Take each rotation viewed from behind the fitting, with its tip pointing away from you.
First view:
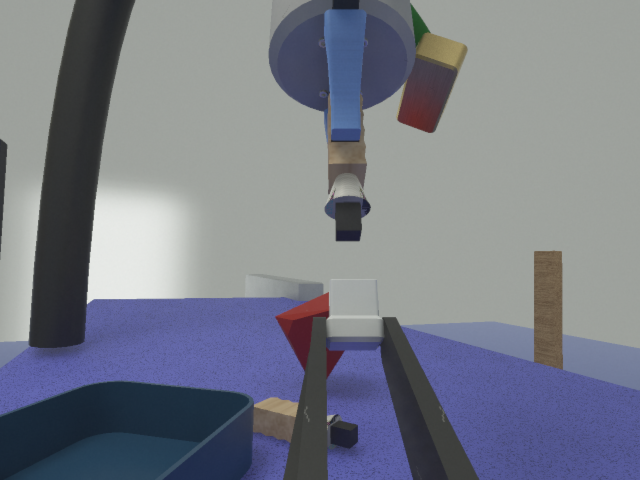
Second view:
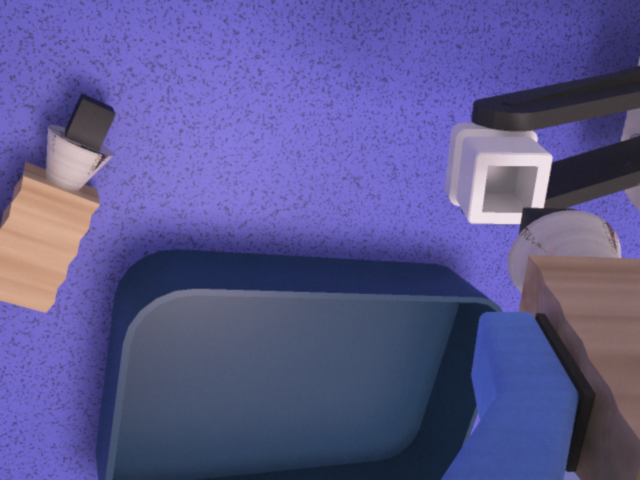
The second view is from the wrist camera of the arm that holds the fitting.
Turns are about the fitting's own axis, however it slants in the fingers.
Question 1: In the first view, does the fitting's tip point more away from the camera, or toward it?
toward
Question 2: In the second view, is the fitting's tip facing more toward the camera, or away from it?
away
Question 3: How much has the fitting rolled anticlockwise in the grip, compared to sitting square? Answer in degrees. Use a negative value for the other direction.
0.0
